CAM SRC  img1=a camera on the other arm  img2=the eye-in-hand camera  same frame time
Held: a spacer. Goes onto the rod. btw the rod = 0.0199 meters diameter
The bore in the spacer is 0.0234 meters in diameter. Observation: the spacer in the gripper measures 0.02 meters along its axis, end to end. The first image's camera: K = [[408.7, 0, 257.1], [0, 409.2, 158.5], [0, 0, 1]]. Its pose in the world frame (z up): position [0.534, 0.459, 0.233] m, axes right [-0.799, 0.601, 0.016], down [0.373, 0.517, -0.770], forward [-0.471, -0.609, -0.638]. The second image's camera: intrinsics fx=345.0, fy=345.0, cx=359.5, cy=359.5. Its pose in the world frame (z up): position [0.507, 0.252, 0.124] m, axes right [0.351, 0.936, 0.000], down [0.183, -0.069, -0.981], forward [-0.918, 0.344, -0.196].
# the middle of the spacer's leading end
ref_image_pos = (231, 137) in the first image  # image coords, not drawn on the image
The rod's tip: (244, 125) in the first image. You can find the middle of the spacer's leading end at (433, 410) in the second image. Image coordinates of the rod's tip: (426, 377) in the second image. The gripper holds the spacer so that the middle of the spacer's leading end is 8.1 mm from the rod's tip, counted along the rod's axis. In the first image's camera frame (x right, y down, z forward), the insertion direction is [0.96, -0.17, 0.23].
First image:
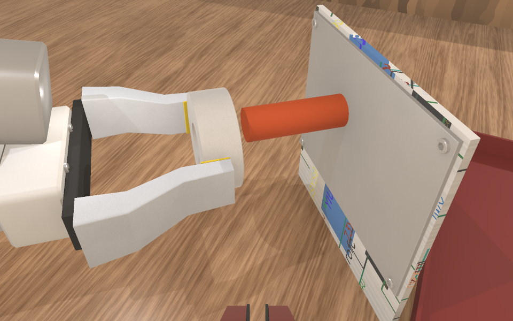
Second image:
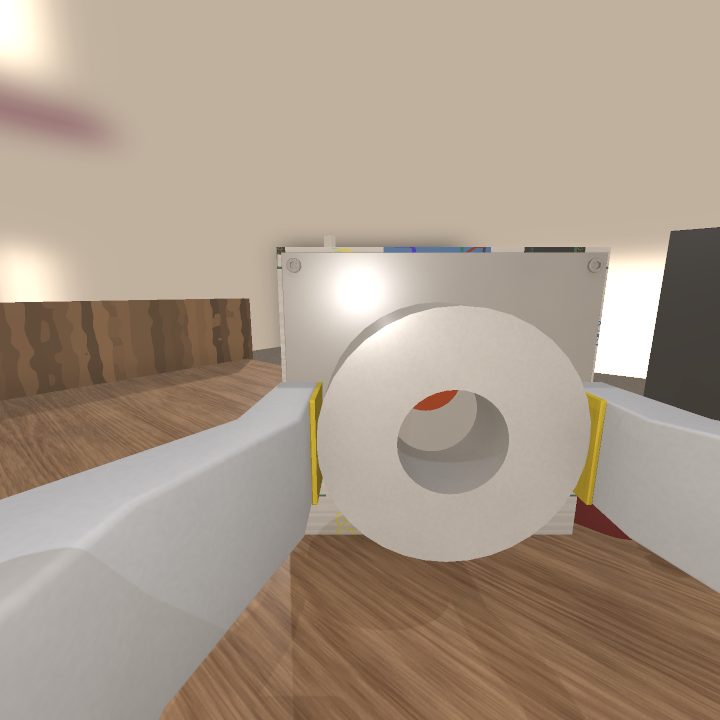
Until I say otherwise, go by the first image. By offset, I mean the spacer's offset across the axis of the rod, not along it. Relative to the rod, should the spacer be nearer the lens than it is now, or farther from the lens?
Nearer
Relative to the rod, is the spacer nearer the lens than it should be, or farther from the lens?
Farther
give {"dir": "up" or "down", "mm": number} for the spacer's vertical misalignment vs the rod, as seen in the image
{"dir": "down", "mm": 5.8}
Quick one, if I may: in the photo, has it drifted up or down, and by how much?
Down, 5.8 mm
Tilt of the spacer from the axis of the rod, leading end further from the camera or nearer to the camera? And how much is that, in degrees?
0°
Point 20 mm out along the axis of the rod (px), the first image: (210, 130)
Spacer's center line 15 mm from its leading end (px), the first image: (205, 141)
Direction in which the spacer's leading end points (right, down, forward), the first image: [0.96, -0.17, 0.22]
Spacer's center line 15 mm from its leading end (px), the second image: (446, 433)
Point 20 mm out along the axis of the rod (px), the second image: (443, 399)
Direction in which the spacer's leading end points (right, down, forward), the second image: [0.00, -0.20, 0.98]
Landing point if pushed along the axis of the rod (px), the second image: (427, 401)
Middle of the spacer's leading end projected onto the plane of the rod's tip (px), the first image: (245, 135)
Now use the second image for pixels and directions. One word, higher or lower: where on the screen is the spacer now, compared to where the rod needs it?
lower
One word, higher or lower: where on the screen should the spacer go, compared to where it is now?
higher
